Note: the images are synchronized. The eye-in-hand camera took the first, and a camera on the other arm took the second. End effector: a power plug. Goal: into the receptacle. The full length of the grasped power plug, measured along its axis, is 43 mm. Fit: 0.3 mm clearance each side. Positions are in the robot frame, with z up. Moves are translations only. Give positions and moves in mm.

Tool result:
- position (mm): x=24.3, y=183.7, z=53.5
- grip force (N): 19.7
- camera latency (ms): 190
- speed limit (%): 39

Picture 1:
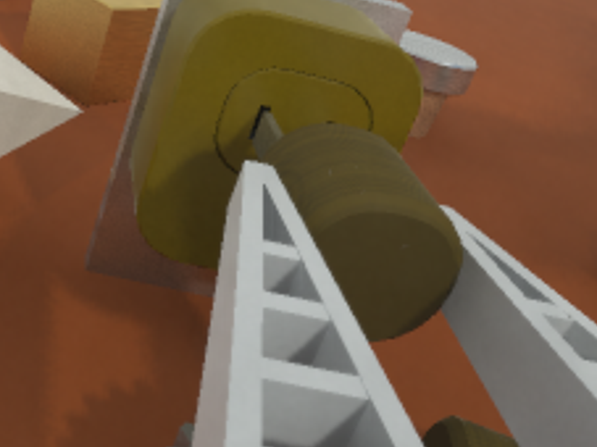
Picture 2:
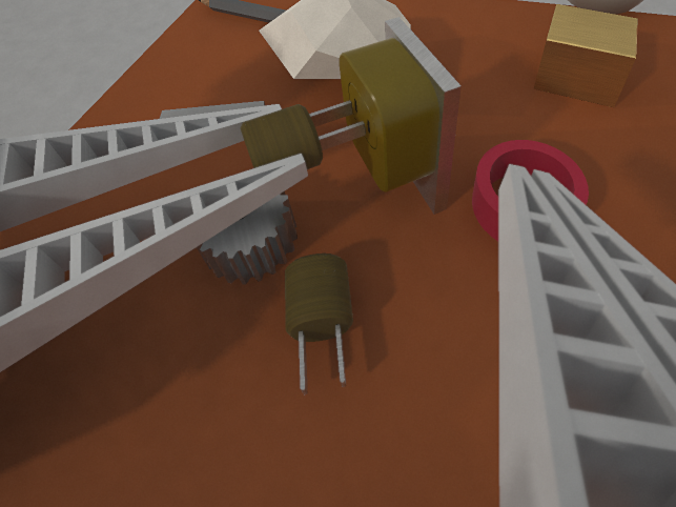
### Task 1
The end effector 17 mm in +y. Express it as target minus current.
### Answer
x=0.0, y=17.0, z=0.0
